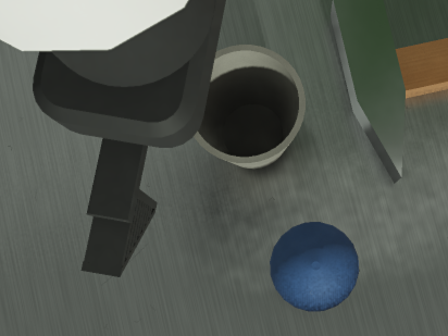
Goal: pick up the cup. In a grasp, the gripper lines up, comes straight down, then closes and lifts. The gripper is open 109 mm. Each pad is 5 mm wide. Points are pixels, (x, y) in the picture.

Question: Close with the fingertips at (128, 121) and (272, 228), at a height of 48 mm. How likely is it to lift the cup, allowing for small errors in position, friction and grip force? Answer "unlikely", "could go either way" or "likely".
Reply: unlikely
